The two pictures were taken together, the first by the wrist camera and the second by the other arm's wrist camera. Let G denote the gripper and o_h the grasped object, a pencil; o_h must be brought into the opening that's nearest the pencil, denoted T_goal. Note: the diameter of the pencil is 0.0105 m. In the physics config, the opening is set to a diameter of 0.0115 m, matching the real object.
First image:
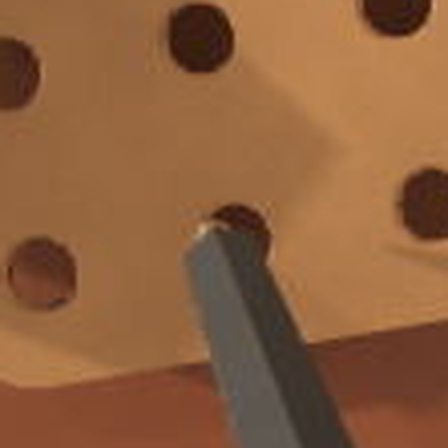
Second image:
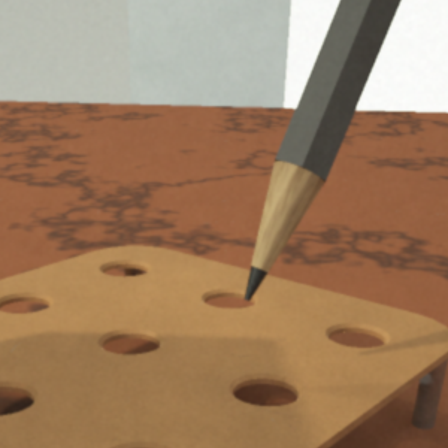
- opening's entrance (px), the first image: (234, 242)
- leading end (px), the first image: (206, 220)
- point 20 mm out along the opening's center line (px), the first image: (176, 286)
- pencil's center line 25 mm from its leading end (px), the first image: (224, 268)
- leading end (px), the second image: (246, 300)
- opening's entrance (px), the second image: (266, 389)
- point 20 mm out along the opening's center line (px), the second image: (274, 276)
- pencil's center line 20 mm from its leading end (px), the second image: (293, 186)
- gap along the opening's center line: 14 mm
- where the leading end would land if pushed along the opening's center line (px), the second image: (243, 372)
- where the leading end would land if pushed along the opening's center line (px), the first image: (243, 194)
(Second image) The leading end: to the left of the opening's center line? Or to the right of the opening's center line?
left
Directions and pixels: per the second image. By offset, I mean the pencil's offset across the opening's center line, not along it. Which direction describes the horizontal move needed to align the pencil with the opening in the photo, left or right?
Right
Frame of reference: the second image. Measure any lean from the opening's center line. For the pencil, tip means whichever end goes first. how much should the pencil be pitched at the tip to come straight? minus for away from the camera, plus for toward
-23°
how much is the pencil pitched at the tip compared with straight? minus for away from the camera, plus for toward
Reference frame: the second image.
+23°
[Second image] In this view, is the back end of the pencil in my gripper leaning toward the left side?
No
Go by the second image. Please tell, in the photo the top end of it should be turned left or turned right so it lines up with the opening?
left
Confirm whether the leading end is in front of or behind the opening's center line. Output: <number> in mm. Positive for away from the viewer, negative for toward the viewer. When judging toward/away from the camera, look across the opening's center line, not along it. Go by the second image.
6
